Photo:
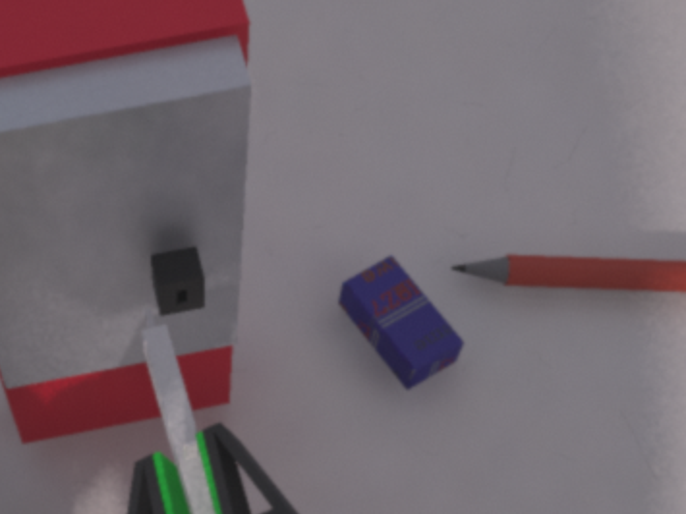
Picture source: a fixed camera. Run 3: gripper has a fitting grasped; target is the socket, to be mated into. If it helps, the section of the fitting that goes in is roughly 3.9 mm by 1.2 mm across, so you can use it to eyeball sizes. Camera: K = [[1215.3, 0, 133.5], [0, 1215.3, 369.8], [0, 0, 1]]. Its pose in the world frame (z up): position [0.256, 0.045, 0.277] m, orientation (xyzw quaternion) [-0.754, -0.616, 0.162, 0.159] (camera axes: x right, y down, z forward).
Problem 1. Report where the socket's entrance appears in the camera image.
[181, 297]
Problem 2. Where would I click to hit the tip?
[147, 313]
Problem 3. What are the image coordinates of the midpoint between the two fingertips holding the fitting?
[186, 450]
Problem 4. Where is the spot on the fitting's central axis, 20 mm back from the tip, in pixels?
[175, 411]
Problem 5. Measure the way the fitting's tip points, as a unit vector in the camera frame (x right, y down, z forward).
[-0.24, -0.86, 0.46]
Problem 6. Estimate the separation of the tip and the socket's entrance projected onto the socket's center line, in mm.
1.8
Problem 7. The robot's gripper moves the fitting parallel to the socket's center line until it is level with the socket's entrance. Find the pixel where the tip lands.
[145, 304]
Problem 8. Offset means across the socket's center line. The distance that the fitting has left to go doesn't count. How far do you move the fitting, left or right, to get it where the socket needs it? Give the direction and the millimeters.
6.6 mm right
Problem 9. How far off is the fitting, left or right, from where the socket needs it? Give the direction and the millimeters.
6.6 mm left
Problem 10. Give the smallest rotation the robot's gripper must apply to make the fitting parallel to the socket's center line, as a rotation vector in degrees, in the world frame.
[0, 1, -3]
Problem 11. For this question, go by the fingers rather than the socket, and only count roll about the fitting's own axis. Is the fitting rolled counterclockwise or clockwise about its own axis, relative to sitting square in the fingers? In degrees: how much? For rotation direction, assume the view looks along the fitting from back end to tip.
Unclear from this view: somewhere between 32° clockwise and 9° counterclockwise. A closer look or another angle would help.
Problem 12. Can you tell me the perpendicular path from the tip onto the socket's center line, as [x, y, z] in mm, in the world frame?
[0.0, 6.6, 0.2]
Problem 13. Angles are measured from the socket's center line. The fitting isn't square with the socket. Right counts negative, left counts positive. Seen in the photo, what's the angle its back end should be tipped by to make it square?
3°
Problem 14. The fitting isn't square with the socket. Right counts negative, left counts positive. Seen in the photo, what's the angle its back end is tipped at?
-3°
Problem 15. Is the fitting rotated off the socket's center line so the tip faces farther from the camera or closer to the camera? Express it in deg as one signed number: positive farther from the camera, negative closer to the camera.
1
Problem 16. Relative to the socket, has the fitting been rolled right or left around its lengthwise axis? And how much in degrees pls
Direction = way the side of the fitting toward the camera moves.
Can't tell exactly from this view: probably between 26° left and 16° right. A closer look or another angle would help.
